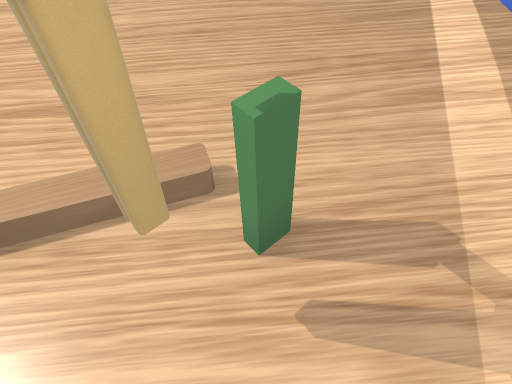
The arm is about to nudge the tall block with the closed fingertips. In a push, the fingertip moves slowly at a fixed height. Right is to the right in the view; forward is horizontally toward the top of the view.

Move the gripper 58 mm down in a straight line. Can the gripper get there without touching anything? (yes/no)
yes

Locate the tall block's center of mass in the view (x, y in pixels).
[267, 180]
